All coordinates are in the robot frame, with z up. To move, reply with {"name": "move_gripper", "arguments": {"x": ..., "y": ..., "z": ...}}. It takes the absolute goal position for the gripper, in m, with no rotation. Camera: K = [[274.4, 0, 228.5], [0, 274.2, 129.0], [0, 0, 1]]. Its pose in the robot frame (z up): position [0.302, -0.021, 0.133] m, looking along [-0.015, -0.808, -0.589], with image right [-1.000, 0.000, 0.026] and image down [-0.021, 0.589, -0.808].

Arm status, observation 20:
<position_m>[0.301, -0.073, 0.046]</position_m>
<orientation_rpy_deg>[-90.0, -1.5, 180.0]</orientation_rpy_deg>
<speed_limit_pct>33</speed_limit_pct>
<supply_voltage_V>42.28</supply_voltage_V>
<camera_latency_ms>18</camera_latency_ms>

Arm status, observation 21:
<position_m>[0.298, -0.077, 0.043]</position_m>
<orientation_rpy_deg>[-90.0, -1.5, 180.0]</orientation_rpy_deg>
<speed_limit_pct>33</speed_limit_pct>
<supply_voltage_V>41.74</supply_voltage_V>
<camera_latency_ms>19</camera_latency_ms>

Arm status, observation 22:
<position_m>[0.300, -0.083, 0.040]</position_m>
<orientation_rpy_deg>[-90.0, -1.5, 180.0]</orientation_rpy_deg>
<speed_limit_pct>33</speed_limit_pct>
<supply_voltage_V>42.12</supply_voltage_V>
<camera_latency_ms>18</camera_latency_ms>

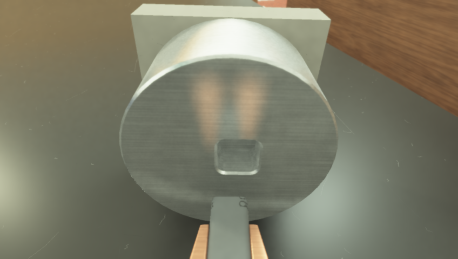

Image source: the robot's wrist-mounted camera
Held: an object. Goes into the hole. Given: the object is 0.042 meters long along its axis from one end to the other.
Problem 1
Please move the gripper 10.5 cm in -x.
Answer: {"name": "move_gripper", "arguments": {"x": 0.195, "y": -0.083, "z": 0.040}}

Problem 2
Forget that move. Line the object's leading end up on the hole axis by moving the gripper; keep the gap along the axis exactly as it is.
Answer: {"name": "move_gripper", "arguments": {"x": 0.297, "y": -0.083, "z": 0.057}}

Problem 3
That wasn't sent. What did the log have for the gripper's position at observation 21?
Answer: [0.298, -0.077, 0.043]
